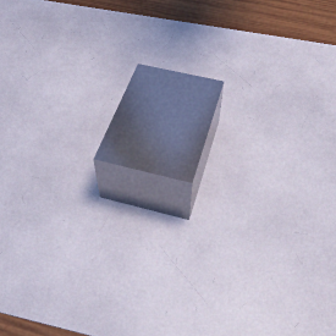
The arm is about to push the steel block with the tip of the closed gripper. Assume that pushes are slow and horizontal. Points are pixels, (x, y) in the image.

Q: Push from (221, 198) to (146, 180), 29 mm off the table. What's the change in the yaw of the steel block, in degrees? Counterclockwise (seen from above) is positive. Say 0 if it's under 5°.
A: -27
